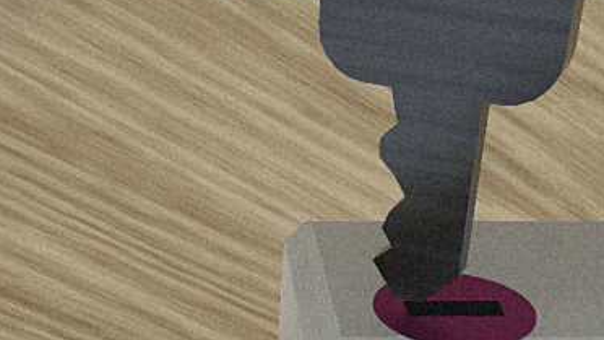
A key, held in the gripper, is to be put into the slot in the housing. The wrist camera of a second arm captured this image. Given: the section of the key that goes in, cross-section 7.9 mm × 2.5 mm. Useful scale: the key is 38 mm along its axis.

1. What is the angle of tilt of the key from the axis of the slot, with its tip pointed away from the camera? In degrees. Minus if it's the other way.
0

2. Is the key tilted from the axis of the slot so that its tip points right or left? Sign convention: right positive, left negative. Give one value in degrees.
0

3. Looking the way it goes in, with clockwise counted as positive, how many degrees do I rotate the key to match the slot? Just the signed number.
-28

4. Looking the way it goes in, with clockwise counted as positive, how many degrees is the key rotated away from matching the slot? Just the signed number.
+28

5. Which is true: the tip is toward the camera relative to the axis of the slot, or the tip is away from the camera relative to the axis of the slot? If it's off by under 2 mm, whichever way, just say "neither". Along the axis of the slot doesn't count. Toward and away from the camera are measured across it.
neither

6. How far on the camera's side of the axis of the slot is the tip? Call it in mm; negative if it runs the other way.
1
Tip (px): (412, 294)
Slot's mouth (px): (453, 309)
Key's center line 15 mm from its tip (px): (432, 126)
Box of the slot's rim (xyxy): [403, 301, 505, 317]
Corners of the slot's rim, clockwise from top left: (403, 301), (498, 301), (505, 317), (408, 317)
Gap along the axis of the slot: 2 mm
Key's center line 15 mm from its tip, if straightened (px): (432, 126)
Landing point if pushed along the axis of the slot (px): (410, 310)
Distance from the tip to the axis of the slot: 4 mm
